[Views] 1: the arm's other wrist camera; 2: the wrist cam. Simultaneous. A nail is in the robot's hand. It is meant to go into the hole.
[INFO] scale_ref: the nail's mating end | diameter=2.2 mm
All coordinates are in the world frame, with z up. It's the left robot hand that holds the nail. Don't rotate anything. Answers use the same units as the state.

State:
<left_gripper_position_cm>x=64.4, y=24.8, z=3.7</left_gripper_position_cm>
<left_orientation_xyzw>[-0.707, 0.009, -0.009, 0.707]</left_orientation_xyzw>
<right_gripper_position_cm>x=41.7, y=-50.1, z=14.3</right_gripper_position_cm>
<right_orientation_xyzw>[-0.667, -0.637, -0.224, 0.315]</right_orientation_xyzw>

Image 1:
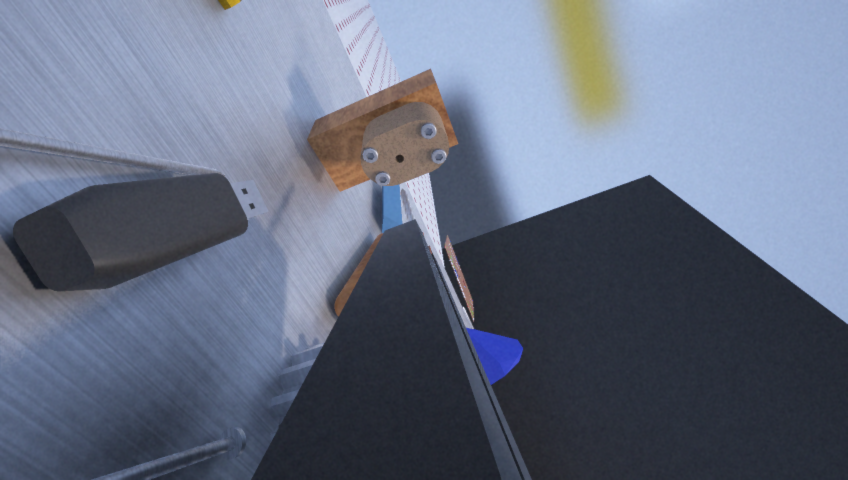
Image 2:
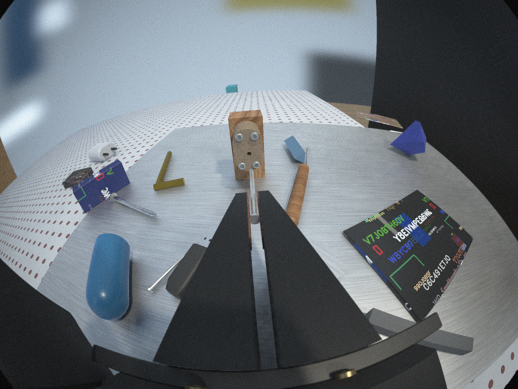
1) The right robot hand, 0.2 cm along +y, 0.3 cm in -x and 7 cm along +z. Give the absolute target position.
x=41.4, y=-49.9, z=21.3
